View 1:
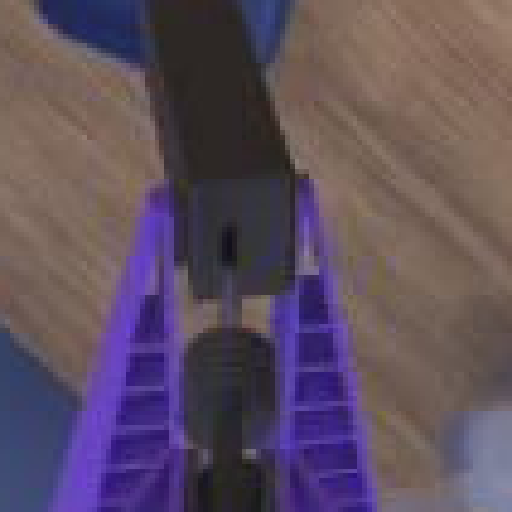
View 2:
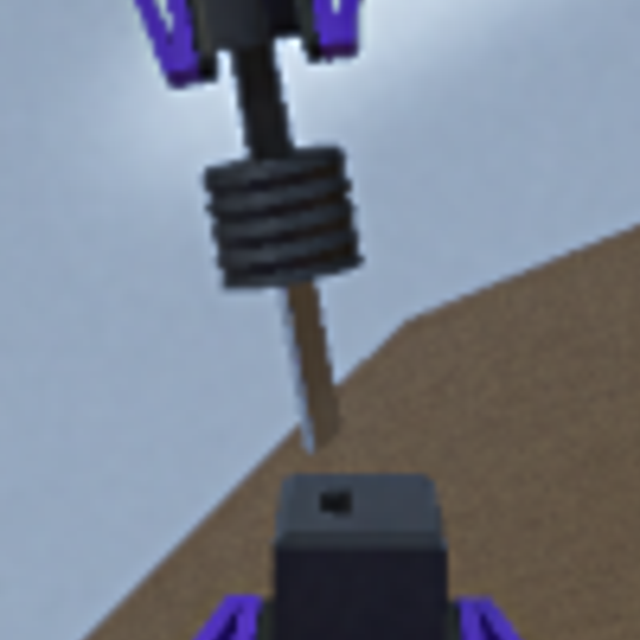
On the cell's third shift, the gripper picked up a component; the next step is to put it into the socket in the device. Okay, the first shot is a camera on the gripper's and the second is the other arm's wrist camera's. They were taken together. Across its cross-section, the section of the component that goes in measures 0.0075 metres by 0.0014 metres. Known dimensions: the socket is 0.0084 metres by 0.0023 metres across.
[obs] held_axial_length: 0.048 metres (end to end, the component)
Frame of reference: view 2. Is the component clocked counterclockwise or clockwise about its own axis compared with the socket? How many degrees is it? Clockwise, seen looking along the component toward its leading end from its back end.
Unclear from this view: somewhere between 24.0° clockwise and 5.0° counterclockwise. I'd look again from closer, or from another side.

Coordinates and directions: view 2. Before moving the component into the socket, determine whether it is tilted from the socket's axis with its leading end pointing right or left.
right

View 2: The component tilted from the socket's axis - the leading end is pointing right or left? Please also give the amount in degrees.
right, 10.1°

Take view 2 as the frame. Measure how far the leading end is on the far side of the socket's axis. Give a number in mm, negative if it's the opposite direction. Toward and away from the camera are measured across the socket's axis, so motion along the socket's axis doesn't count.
-1.8

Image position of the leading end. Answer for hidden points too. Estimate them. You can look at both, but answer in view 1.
(229, 285)

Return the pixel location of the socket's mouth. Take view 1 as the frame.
(229, 248)

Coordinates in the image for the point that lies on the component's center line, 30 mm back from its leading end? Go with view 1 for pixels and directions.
(226, 444)

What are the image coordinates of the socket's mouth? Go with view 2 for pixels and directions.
(335, 501)

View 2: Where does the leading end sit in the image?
(323, 443)

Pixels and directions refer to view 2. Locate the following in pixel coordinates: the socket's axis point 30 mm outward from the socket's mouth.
(337, 174)

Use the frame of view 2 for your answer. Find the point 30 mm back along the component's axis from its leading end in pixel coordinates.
(264, 113)

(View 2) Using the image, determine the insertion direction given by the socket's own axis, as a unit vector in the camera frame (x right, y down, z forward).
[-0.01, 0.94, 0.33]

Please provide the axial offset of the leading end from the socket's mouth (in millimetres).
5.9 mm

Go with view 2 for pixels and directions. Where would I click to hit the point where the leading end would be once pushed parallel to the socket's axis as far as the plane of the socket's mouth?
(323, 506)

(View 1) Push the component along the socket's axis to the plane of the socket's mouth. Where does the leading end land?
(222, 258)
